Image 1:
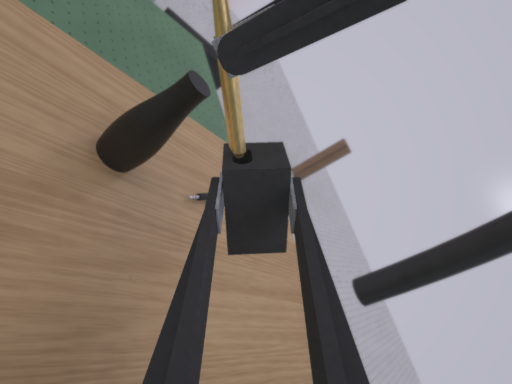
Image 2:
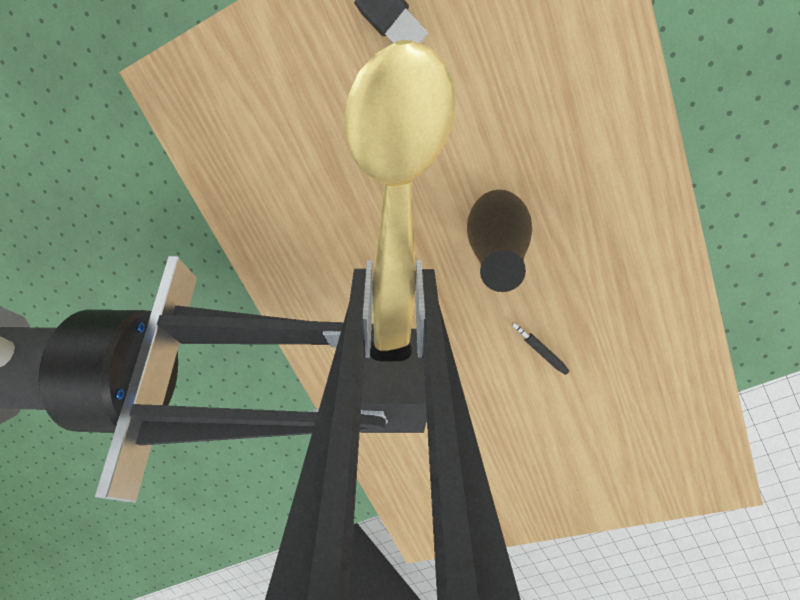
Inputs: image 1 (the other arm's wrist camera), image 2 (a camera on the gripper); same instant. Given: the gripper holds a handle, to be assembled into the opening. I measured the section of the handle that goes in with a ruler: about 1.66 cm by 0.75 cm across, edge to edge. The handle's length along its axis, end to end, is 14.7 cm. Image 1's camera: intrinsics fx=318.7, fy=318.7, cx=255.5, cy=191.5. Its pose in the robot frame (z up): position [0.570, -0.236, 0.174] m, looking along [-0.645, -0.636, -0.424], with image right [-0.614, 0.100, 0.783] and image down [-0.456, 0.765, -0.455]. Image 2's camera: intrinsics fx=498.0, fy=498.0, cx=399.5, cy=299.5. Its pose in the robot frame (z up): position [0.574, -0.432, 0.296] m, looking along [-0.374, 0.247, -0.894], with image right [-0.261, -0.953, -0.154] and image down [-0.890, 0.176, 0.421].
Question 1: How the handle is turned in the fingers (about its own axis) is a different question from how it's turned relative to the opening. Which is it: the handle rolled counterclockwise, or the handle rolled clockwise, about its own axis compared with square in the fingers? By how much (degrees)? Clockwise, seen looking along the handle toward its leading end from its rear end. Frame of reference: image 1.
13° counterclockwise
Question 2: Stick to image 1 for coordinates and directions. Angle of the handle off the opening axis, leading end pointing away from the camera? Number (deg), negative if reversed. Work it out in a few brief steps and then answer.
If it were straight, the handle would be seen about 65° from end-on
It's seen about 66° from end-on
Its rear end leans 66 - 65 = 1° away from the camera, so its leading end points towards the camera
=> -1
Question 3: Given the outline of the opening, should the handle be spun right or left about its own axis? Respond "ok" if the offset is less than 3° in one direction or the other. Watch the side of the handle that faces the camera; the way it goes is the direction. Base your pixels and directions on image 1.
Left
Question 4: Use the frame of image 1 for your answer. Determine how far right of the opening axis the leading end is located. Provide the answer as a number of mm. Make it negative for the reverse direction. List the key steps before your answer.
Leading end at [238, 154], opening at [242, 155]
Gap along the axis ≈ 0.4 mm
Pushed straight in, it lands at [238, 155]
Its miss has a component of 4.0 px left
Scale that way ≈ 1.78 px/mm
Offset = 4.0 / 1.78 = 2.2 mm
=> -2.2
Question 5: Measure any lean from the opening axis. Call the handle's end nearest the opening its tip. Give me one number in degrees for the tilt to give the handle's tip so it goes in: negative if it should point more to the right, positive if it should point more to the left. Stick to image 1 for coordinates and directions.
+4°
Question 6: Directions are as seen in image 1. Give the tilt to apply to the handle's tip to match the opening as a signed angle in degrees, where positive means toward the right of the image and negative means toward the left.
-4°
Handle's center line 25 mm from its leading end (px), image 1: [233, 111]
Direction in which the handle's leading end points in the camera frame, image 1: [0.08, 0.85, 0.52]
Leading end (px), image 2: [392, 345]
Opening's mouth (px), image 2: [390, 349]
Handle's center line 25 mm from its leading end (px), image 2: [392, 319]
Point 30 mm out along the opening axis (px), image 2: [389, 323]
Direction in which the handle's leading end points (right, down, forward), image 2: [-0.03, 0.51, 0.86]
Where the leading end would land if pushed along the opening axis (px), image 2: [392, 345]
